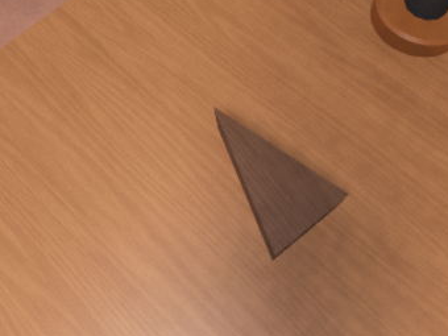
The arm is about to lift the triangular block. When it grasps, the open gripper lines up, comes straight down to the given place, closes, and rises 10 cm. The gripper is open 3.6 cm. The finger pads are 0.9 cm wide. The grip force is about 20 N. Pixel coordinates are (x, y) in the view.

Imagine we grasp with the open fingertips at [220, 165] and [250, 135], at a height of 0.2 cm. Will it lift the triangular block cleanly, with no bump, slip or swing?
Yes.
